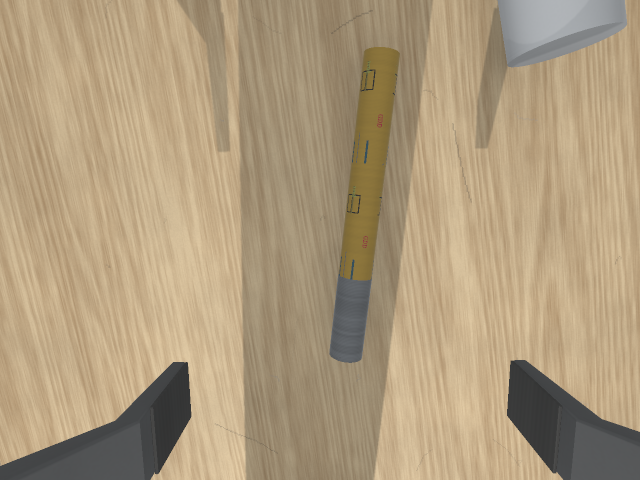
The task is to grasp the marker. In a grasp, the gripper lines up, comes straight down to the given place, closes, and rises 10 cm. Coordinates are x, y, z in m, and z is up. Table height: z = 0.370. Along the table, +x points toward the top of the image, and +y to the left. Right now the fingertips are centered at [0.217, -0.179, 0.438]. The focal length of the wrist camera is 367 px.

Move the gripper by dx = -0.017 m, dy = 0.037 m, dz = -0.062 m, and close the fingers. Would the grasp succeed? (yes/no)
no

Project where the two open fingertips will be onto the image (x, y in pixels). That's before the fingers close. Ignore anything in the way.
[162, 352] and [367, 350]

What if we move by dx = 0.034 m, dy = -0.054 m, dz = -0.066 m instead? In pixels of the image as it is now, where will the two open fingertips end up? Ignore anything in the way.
[344, 250] and [557, 248]

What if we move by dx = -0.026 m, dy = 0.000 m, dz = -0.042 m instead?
[226, 392] and [456, 391]
